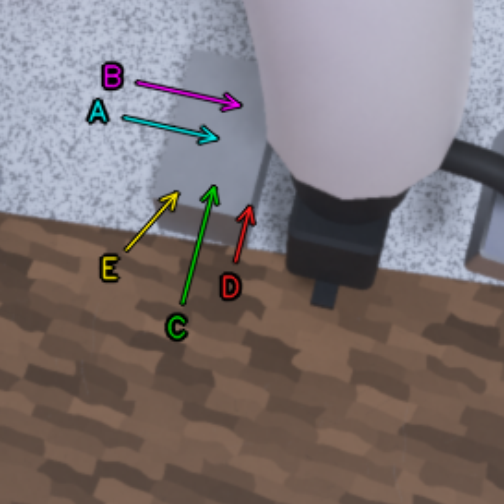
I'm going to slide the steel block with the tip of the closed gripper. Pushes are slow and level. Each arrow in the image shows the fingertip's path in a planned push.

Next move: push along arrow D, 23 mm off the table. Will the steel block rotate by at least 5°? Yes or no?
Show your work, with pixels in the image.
The push goes from [235, 261] to [249, 207].
In the image, it goes mostly up.
The center of mass is at [220, 150].
The push's line passes right of the center of mass.
Pushing up, right of the center of mass, turns it counterclockwise.
Answer: Yes
